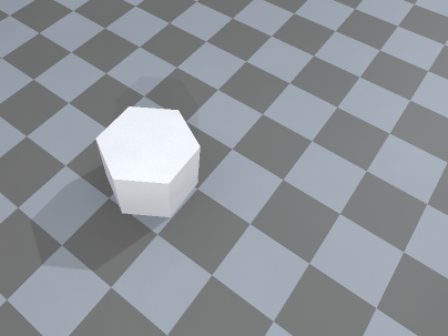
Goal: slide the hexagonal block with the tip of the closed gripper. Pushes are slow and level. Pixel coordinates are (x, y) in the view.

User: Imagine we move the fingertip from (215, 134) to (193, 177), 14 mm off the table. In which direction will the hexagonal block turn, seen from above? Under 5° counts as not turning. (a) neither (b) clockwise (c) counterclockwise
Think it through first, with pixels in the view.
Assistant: In the view, it goes mostly down.
The center of mass is at (149, 162). Projected to the push's height, it's at (150, 167).
The push's line passes right of the center of mass.
Pushing down, right of the center of mass, turns it clockwise.
Answer: b
